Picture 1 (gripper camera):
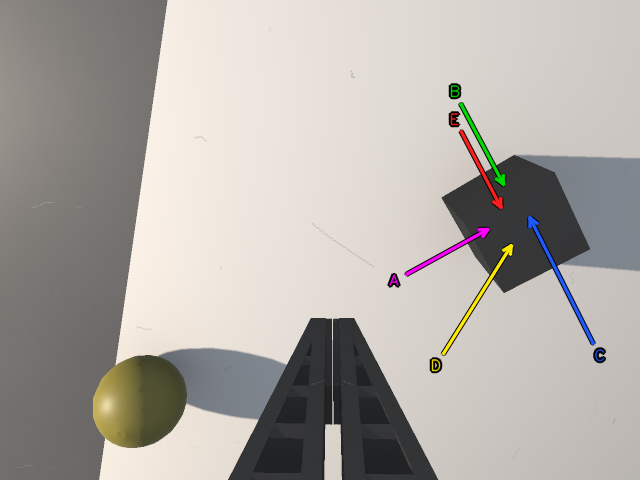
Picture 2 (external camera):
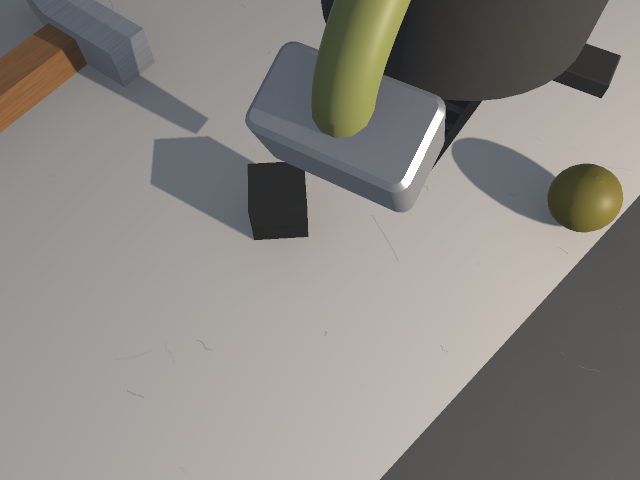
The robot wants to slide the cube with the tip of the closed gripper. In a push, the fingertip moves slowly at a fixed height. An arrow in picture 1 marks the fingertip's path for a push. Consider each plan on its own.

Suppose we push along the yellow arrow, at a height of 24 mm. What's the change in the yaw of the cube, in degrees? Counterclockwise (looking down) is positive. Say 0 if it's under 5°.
16

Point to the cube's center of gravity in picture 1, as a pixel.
(509, 221)

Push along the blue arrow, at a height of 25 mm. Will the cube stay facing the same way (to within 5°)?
No
